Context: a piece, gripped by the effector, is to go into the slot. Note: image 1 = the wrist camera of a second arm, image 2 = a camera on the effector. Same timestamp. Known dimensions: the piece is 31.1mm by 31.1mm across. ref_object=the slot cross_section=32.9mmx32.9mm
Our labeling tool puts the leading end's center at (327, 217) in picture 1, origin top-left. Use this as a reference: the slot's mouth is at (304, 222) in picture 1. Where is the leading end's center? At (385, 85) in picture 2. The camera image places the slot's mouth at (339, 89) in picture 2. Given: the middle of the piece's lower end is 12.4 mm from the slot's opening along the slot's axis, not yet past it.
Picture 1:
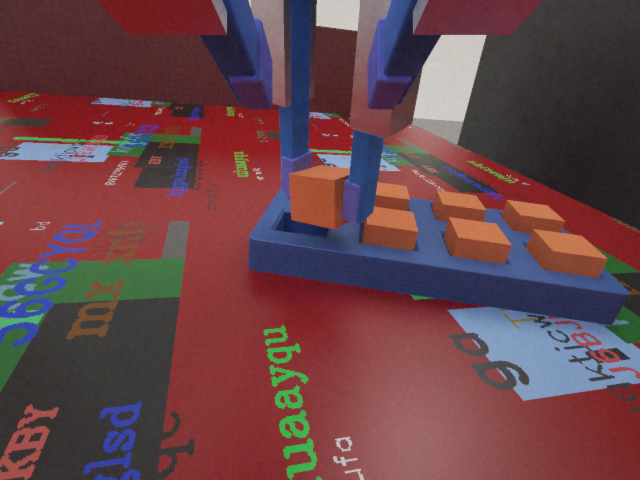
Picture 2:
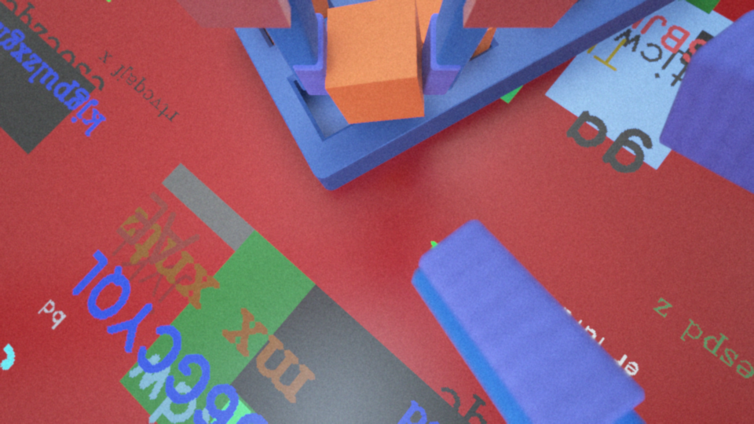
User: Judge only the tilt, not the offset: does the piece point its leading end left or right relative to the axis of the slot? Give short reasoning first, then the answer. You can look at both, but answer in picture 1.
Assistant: Leading end at (327, 217)
20 mm back along its center line: (327, 185)
If it were straight, that would be at (331, 186)
The difference has a component of 4.4 px left
At about 1.71 px/mm, that's 4.4 / 1.71 = 2.6 mm
Its top leans asin(2.6 / 20) = 7° that way, so its leading end points right
Answer: Right
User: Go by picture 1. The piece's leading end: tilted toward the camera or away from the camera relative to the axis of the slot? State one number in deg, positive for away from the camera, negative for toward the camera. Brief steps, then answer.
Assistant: If it were straight, the piece would be seen about 67° from end-on
It's seen about 72° from end-on
Its top leans 72 - 67 = 5° away from the camera, so its leading end points toward the camera
Answer: -5
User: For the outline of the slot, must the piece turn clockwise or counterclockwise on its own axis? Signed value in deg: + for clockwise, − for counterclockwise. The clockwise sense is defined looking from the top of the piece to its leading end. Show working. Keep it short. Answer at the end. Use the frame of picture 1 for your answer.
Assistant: Across its leading end, its midline runs from (307, 213) to (349, 222)
Matched to the slot, that would run from (302, 217) to (353, 218)
So it's rolled about 29° clockwise
Answer: -29
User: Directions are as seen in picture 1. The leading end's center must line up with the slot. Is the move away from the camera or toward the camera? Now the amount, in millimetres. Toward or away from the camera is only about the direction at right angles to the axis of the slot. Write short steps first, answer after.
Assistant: Picture 1: leading end at (327, 217), slot at (304, 222)
Picture 2: leading end at (385, 85), slot at (339, 89)
Let g be the gap along the axis, d the offset away from picture 1's camera, and s the offset to the right in picture 1
s ≈ 14.4 mm
In picture 1 it looks 4.0 mm out along the axis: 0.91 g + 0.41 d - 0.01 s = 4.0
In picture 2 it looks -3.6 mm out along the axis: 0.53 g + 0.81 d + 0.26 s = -3.6
Solving: g = 12.3 mm, d = -17.1 mm
Answer: Away, 17.1 mm
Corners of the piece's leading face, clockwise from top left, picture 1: (291, 220), (321, 207), (363, 215), (334, 229)
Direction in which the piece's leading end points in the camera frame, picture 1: [0.02, 0.93, 0.36]
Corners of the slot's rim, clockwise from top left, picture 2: (291, 78), (353, 45), (388, 101), (324, 136)
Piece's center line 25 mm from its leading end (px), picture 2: (371, 46)
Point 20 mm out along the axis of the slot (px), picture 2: (331, 63)
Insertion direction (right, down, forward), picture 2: [0.06, 0.19, 0.98]
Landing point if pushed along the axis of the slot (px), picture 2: (386, 100)
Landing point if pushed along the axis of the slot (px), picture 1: (325, 235)
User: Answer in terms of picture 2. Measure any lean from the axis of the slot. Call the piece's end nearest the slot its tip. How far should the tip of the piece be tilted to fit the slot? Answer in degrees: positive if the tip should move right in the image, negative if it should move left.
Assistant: -9°
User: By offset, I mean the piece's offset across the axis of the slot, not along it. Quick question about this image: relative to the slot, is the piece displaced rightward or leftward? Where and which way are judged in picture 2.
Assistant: It's displaced rightward.
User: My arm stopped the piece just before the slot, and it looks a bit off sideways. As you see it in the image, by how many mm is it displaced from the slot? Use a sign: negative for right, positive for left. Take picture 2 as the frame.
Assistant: -20.1 mm
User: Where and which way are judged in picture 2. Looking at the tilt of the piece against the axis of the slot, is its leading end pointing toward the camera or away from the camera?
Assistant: Toward
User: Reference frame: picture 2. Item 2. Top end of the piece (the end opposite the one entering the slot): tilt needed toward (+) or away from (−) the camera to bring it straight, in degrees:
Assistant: 2°
